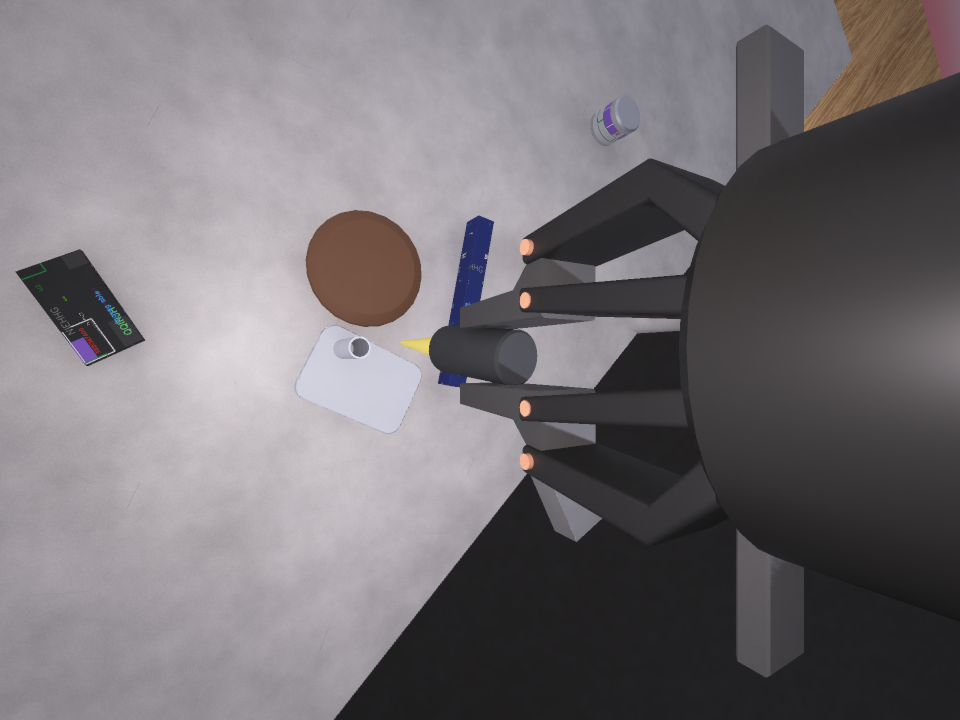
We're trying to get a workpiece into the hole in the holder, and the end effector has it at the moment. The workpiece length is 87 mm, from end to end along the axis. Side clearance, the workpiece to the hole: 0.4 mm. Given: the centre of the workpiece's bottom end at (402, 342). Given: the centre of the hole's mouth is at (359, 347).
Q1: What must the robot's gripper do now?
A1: Tilt the workpiece's rear end 8 degrees left and 5 degrees up in the image, pivoting on its leading end. Then slide it straight in.
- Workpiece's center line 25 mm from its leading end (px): (427, 346)
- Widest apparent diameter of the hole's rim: 19 px
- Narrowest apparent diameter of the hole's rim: 18 px
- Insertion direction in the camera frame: [-0.49, 0.00, 0.87]
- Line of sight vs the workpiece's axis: 27 degrees
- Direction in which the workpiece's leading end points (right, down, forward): [-0.60, -0.09, 0.80]
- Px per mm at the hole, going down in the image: 1.5
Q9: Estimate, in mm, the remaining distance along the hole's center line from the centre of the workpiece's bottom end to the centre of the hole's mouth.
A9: Hard to tell from nearly end-on: about 68 to 100 mm. A look from the side would help.
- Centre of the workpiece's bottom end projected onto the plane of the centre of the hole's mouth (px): (359, 347)
